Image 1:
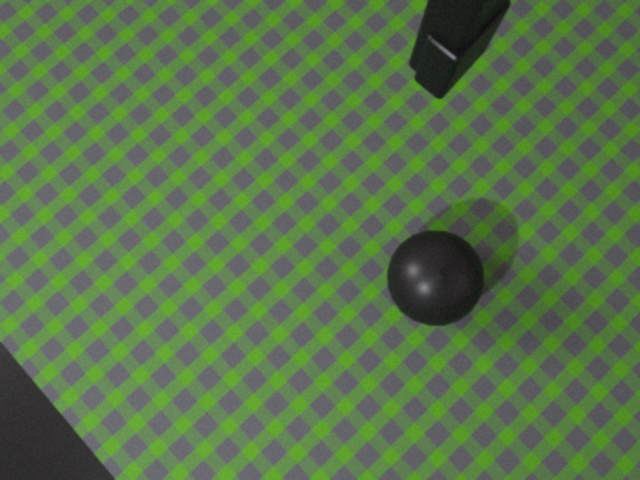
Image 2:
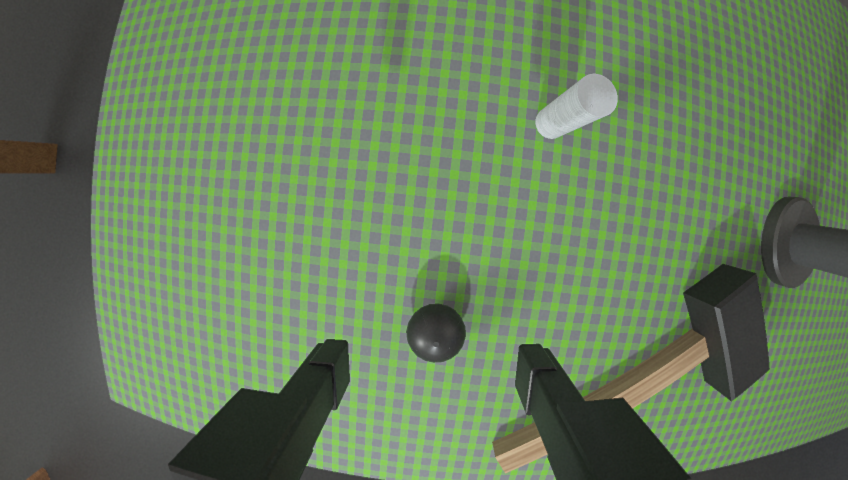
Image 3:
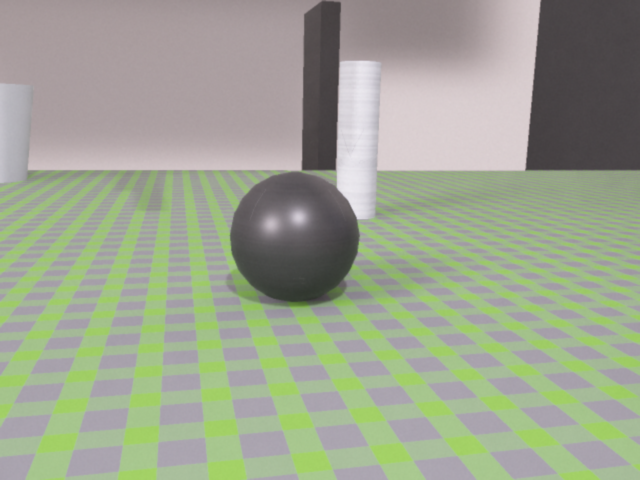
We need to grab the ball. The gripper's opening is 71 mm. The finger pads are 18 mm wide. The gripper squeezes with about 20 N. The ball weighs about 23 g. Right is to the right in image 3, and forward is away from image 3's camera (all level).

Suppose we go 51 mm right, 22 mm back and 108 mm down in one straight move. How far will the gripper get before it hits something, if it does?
About 101 mm
